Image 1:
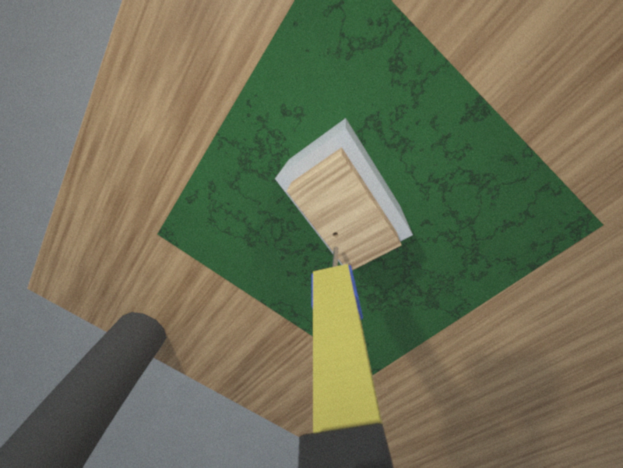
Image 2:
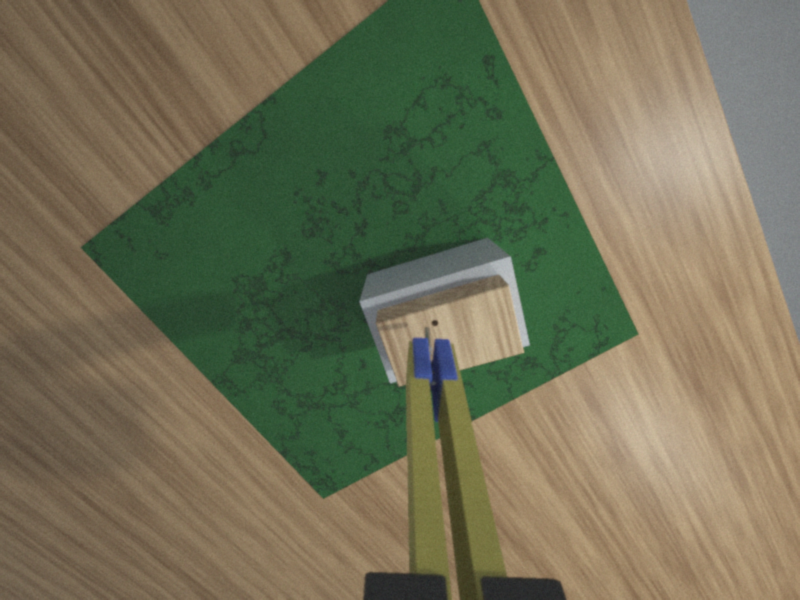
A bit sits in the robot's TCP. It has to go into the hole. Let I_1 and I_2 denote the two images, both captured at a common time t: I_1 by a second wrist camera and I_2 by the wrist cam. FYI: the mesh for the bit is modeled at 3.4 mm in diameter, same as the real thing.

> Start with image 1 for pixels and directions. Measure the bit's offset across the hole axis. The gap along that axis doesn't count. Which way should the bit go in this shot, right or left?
It should go left.
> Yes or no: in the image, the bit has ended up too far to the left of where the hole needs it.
No
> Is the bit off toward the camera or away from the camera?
away from the camera
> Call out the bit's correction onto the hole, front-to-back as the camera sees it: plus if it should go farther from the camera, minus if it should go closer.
-5.2 mm
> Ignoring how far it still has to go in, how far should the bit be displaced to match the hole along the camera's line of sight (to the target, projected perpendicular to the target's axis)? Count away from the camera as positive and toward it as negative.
-5.2 mm
